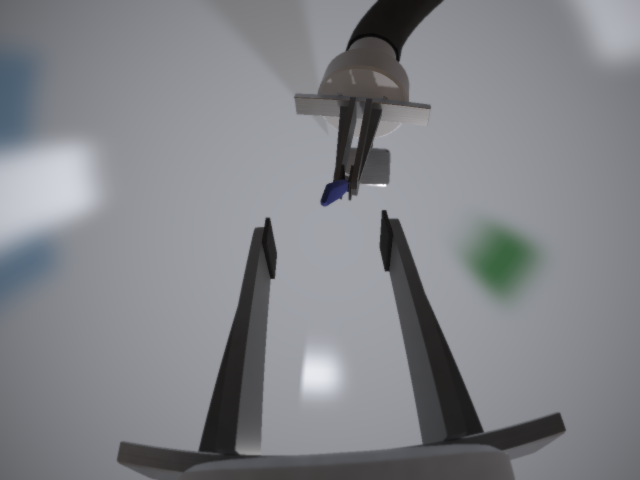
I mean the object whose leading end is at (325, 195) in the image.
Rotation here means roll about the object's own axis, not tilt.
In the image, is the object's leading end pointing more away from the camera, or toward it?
toward
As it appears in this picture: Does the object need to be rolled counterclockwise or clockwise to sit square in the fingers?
counterclockwise
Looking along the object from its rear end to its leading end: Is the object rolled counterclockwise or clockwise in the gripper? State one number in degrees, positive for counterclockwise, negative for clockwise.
15
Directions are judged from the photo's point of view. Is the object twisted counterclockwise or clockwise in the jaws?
clockwise
